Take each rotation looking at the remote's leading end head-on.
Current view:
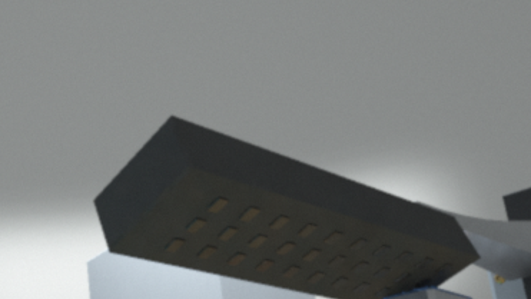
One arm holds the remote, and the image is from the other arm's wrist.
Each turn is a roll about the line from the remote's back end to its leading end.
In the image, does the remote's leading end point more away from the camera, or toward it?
toward
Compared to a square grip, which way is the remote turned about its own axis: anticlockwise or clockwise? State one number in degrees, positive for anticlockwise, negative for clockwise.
20
